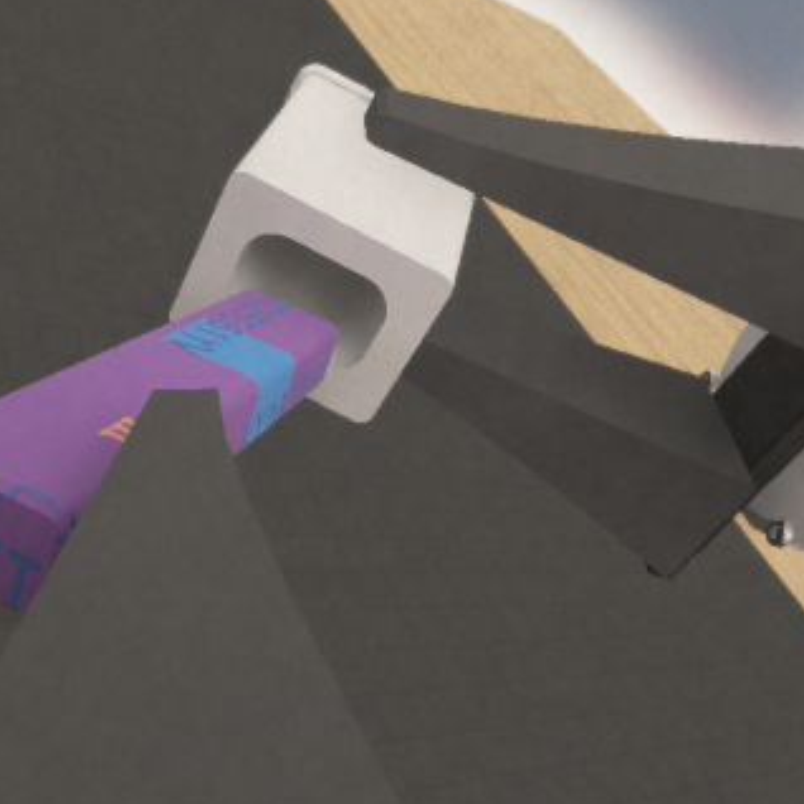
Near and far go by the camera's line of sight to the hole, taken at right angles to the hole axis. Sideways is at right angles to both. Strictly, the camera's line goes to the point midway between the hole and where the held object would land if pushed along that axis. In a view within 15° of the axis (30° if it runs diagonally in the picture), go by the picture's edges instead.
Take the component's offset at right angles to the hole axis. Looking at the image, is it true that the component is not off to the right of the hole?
Yes
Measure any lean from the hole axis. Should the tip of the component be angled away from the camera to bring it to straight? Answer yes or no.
no
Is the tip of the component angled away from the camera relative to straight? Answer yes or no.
yes
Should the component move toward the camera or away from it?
toward
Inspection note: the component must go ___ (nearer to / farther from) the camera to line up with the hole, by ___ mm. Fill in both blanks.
Nearer to, 3 mm
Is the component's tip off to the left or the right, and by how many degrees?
The right, 12°
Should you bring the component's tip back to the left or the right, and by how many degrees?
The left, 12°
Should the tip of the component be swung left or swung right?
It should be swung left.
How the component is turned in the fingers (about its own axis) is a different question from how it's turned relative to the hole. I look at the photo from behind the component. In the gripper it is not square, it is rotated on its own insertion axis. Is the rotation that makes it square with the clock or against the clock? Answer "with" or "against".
against
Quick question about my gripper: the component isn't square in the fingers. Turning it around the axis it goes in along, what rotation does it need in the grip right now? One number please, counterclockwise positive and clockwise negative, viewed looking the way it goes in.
20°
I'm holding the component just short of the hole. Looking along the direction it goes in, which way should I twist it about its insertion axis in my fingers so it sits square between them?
Counterclockwise
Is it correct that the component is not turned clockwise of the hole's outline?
Yes
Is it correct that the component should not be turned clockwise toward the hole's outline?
No
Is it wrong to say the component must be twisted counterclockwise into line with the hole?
Yes
